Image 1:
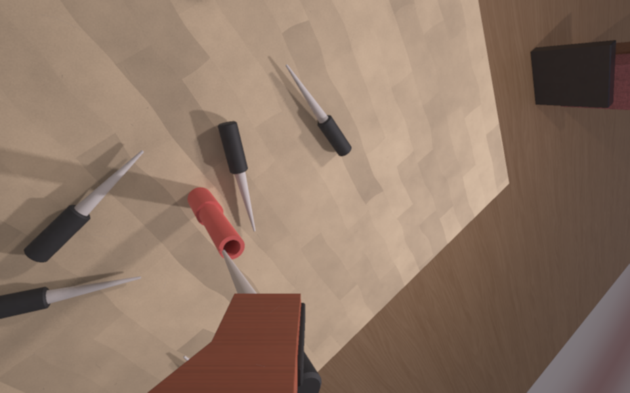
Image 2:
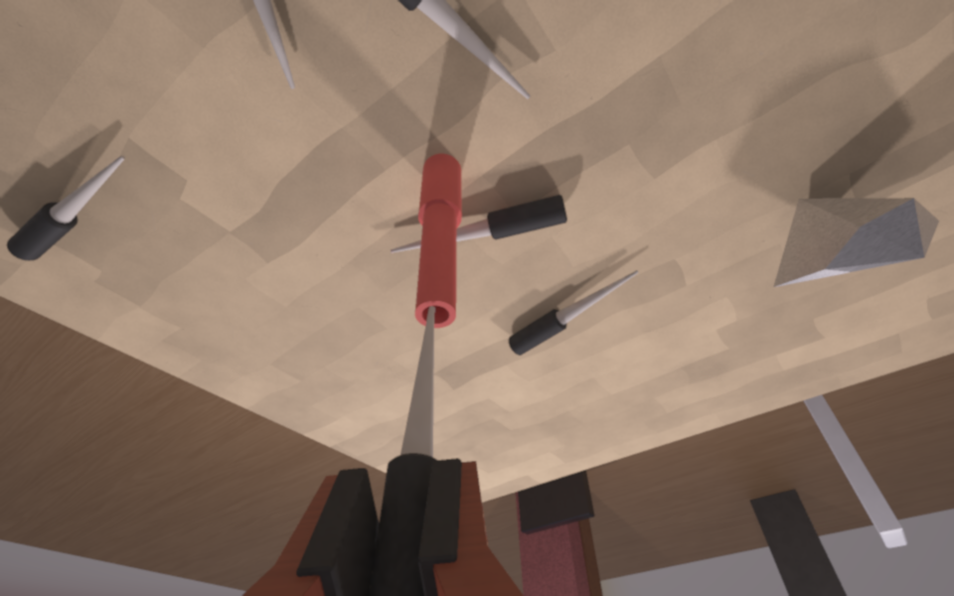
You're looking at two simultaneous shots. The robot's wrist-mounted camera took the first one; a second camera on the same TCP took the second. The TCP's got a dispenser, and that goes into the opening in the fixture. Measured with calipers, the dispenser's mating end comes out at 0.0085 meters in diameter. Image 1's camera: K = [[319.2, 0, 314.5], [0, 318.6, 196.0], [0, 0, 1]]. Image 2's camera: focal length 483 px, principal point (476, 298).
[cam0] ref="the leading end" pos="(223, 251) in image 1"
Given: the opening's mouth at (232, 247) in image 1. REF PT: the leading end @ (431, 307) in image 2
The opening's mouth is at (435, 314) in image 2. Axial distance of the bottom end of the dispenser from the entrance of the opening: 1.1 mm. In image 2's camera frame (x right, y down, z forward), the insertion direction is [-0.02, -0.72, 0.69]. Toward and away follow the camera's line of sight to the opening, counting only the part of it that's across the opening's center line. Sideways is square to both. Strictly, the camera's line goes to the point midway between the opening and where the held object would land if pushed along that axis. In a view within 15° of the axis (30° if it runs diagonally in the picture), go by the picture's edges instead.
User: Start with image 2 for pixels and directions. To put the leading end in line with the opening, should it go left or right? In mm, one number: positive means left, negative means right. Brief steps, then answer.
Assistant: Leading end at (431, 307), opening at (435, 314)
Gap along the axis ≈ 1.1 mm
Pushed straight in, it lands at (432, 305)
Its miss has a component of 4.0 px left
Scale that way ≈ 3.05 px/mm
Offset = 4.0 / 3.05 = 1.3 mm
Answer: -1.3
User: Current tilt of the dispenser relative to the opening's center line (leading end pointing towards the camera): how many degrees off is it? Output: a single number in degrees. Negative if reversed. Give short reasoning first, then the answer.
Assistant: If it were straight, the dispenser would be seen about 47° from end-on
It's seen about 48° from end-on
Its tail end leans 48 - 47 = 1° away from the camera, so its leading end points towards the camera
Answer: 1
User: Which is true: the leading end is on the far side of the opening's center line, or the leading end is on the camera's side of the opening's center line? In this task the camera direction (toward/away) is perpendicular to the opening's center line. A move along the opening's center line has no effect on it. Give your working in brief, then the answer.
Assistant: Image 2: leading end at (431, 307), opening at (435, 314)
Image 1: leading end at (223, 251), opening at (232, 247)
Let g be the gap along the axis, d the offset away from image 2's camera, and s the offset to the right in image 2
s ≈ -1.3 mm
In image 2 it looks -2.3 mm out along the axis: 0.75 g + 0.67 d = -2.3
In image 1 it looks -4.5 mm across the axis (right is positive): 0.81 d + 0.58 s = -4.5
Solving: g = 1.1 mm, d = -4.6 mm
Answer: Camera's side
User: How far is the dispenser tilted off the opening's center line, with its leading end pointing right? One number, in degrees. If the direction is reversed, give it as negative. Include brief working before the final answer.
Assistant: Leading end at (431, 307)
50 mm back along its center line: (417, 454)
If it were straight, that would be at (424, 453)
The difference has a component of 7.0 px left
At about 3.99 px/mm, that's 7.0 / 3.99 = 1.8 mm
Its tail end leans asin(1.8 / 50) = 2° that way, so its leading end points right
Answer: 2
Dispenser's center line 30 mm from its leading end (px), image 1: (240, 283)
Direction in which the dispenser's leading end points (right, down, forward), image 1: [-0.49, -0.32, 0.81]
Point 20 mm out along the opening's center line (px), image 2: (433, 364)
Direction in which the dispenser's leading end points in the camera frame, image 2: [0.01, -0.73, 0.69]
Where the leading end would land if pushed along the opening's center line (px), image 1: (222, 250)
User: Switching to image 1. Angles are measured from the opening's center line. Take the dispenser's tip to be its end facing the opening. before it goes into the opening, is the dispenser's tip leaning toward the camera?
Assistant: yes
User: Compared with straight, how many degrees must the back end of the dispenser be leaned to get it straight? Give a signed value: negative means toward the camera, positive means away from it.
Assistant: -2°
